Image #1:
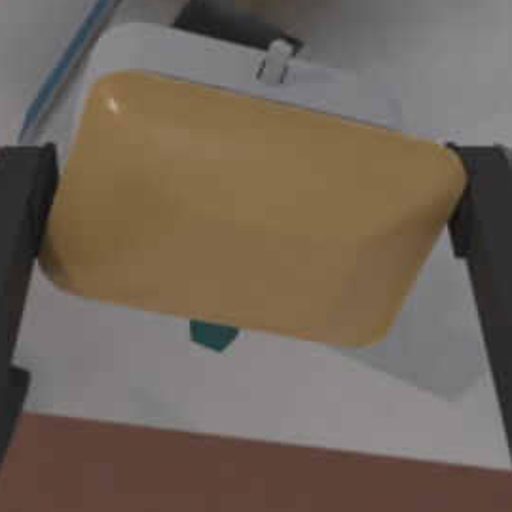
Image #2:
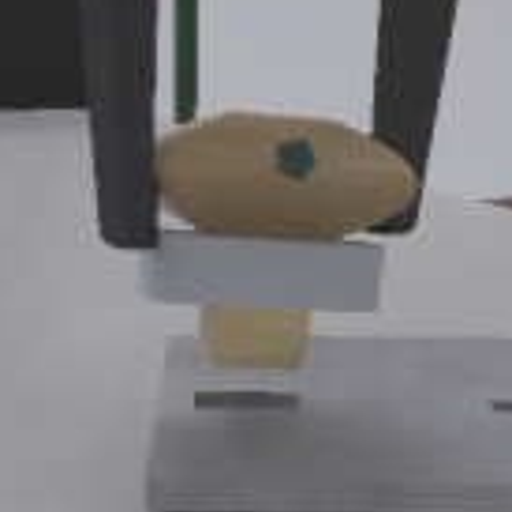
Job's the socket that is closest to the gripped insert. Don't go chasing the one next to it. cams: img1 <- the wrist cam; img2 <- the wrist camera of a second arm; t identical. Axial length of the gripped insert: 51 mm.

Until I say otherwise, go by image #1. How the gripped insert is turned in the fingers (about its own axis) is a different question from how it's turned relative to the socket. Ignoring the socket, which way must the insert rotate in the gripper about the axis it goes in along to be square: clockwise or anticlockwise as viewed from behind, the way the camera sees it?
anticlockwise
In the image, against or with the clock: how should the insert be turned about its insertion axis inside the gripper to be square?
against the clock
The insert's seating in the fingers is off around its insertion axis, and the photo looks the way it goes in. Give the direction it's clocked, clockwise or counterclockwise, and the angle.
clockwise, 19°
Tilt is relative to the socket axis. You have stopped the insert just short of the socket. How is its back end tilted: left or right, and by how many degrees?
Right, 5°
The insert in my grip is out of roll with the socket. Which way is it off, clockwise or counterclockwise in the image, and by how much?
Counterclockwise, by 13°.
